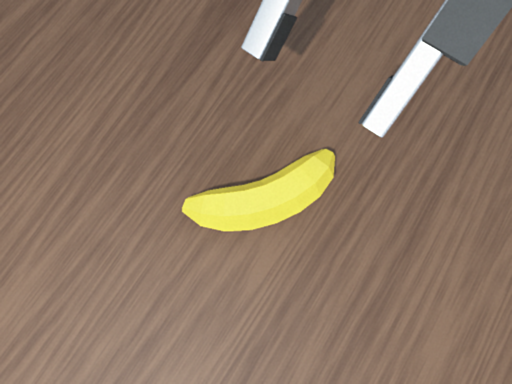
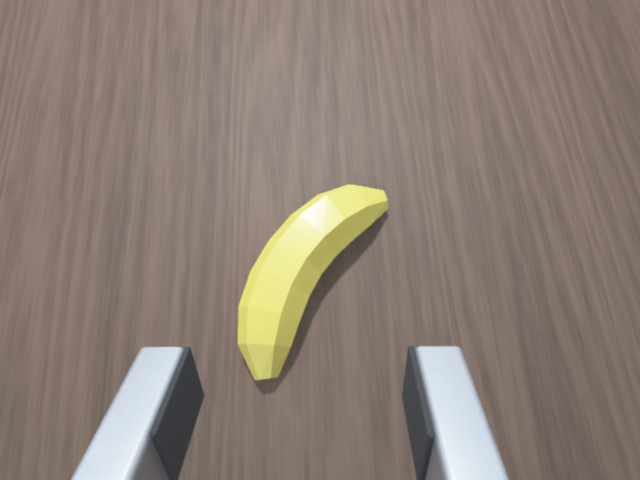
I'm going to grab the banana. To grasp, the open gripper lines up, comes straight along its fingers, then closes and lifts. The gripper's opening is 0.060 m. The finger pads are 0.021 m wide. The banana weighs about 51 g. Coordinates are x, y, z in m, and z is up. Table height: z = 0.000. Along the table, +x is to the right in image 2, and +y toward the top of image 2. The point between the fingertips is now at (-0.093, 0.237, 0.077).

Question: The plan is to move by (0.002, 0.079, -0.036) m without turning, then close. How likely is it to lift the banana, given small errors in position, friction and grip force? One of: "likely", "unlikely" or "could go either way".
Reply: unlikely
